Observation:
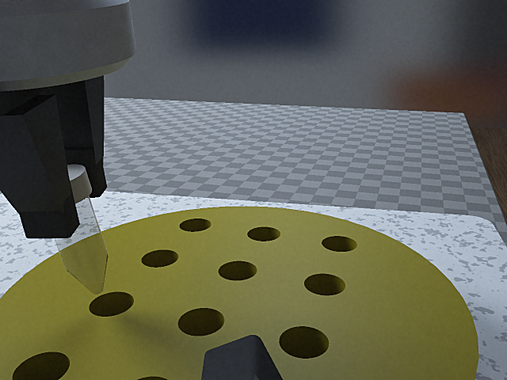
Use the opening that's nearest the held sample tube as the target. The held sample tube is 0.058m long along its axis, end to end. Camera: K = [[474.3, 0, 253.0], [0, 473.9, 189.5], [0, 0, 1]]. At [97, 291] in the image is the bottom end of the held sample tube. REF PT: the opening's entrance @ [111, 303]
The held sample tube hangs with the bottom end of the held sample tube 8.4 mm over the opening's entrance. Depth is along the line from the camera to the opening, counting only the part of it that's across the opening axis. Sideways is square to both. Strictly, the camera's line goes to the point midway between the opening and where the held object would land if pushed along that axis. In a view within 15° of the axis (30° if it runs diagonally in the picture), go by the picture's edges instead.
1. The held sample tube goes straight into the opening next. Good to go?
No. Swing the held sample tube's tail end 9° right and 2° away from the camera, pivoting on its tip. Shift the held sample tube 5 mm right and 1 mm away from the camera. Then slide it straight in.

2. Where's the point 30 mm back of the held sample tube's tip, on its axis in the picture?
[77, 234]

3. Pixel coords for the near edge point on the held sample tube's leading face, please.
[98, 293]

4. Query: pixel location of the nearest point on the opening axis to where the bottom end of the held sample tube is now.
[109, 287]

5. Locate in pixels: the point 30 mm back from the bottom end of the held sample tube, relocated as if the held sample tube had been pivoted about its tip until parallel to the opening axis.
[88, 230]

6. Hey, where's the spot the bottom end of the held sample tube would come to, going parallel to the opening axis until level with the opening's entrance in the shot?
[100, 306]

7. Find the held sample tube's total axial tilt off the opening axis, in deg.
9°
